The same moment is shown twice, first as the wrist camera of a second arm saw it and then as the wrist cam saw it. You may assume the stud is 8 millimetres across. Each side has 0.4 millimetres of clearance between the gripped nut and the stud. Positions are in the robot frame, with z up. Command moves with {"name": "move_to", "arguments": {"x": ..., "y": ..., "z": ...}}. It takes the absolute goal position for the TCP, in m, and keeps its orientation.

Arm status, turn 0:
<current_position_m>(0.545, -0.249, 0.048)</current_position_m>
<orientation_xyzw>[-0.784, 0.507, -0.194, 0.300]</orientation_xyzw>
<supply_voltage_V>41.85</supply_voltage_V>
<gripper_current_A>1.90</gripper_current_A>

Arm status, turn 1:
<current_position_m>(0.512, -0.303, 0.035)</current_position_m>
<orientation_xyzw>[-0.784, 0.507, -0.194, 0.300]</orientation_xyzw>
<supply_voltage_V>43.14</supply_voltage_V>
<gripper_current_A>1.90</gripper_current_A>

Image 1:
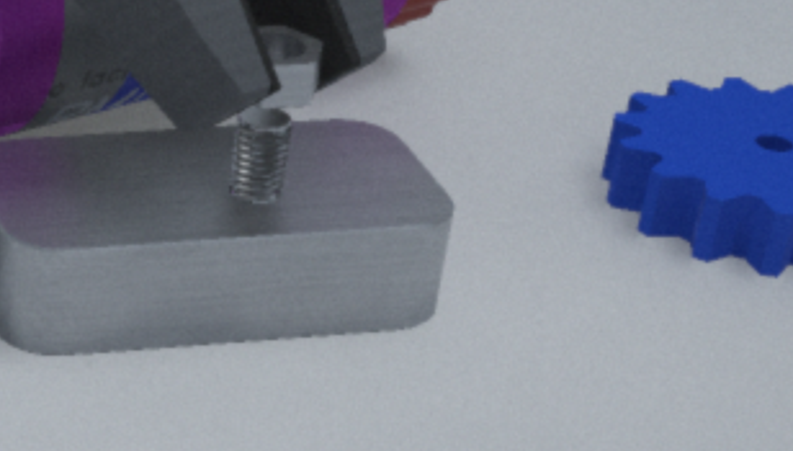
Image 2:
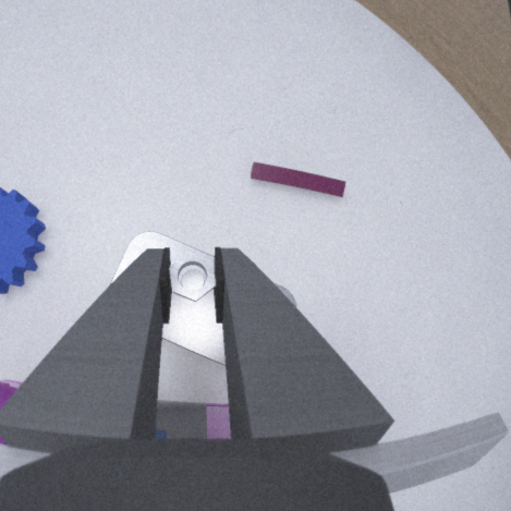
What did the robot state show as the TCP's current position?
(0.512, -0.303, 0.035)
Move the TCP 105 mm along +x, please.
{"name": "move_to", "arguments": {"x": 0.617, "y": -0.303, "z": 0.035}}
